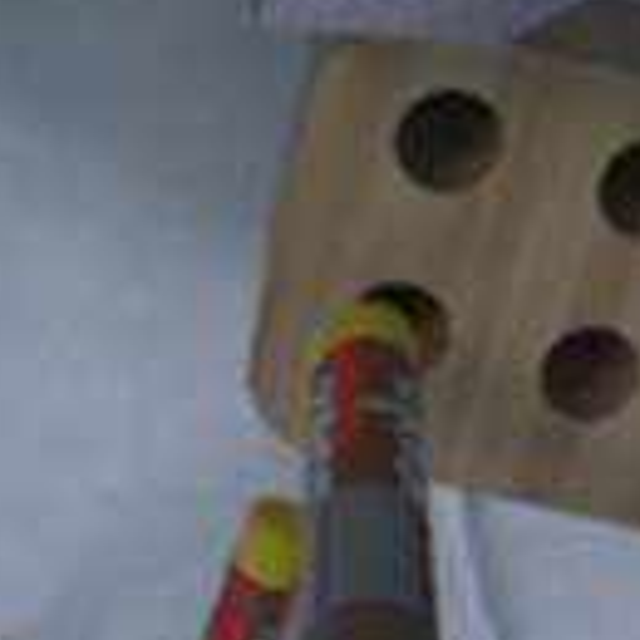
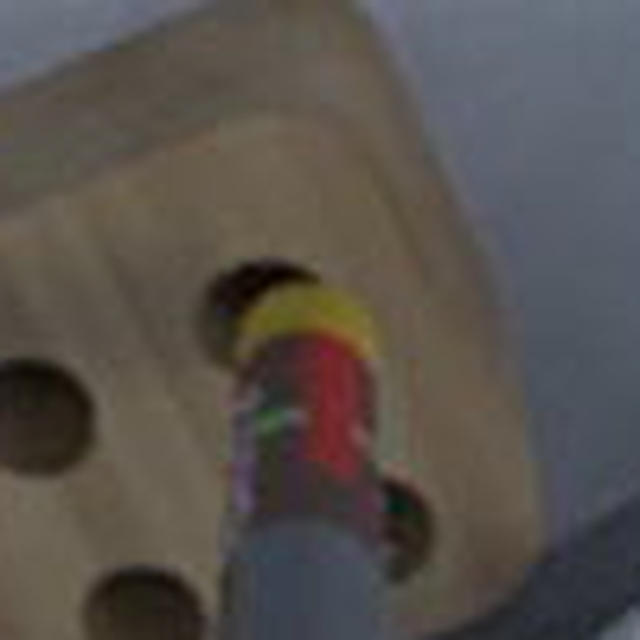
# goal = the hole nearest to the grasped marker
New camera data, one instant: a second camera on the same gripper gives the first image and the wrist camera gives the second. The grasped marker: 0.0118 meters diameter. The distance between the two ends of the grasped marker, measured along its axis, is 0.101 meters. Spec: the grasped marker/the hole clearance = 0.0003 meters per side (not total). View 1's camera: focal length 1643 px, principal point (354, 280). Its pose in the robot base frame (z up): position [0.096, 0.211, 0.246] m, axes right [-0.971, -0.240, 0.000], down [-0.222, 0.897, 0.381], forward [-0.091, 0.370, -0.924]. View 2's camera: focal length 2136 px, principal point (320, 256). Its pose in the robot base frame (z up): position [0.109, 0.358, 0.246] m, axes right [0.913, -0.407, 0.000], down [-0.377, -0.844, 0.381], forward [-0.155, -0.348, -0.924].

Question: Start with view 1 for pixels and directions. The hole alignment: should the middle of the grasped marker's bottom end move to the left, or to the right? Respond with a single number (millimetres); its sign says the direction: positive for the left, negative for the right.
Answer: -3.8
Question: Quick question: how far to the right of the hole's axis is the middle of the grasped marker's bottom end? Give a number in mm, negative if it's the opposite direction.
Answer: -3.8
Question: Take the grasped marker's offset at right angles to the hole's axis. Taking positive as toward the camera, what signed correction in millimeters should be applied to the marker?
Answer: -1.4 mm
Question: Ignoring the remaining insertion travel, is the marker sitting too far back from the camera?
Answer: No.
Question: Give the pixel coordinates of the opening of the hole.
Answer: (396, 331)
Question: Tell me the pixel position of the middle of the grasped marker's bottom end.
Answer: (365, 346)
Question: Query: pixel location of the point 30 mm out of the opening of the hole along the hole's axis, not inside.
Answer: (404, 453)
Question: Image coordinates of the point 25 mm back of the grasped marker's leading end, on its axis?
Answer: (366, 450)
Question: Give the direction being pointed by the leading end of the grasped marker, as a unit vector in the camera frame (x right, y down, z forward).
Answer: [0.00, -0.38, 0.92]
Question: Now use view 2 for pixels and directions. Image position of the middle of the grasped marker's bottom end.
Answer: (306, 341)
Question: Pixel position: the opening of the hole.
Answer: (265, 324)
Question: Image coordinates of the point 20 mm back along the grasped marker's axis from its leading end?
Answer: (304, 447)
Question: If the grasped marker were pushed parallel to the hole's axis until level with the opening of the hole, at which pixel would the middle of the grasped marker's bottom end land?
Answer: (306, 310)
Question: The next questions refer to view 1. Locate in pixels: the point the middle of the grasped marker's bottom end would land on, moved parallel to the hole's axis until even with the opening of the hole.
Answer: (364, 322)
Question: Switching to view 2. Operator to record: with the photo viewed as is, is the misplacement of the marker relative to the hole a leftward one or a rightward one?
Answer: Rightward
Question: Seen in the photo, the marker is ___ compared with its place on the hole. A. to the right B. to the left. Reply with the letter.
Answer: A
